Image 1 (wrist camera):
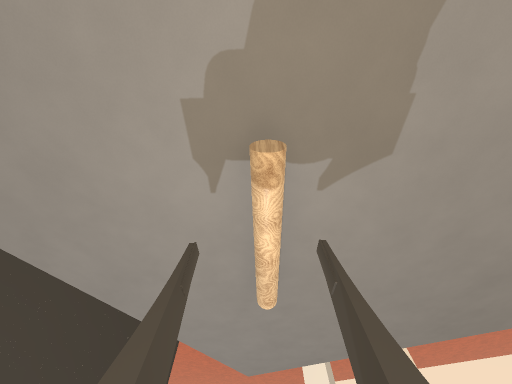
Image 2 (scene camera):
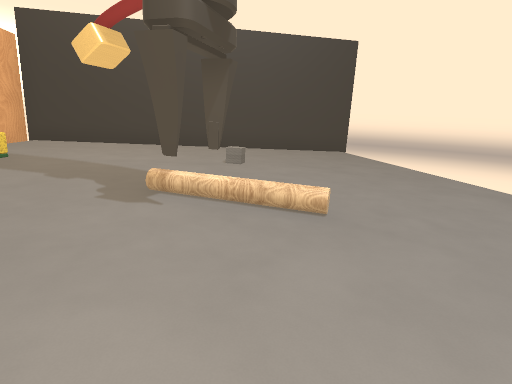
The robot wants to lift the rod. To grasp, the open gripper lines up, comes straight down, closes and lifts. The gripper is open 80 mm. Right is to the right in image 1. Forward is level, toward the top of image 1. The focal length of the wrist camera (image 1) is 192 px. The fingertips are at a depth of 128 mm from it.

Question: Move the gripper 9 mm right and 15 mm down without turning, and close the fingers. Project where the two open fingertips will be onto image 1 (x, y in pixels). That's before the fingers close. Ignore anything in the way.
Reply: (214, 231) and (323, 229)

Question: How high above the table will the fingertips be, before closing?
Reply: 32 mm

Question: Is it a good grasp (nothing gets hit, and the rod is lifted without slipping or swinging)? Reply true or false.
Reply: false

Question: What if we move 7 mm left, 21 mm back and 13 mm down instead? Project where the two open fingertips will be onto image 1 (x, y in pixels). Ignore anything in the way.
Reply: (197, 252) and (298, 249)

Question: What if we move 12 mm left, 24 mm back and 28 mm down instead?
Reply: (196, 240) and (289, 238)

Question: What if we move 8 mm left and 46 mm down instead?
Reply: (201, 205) and (293, 203)
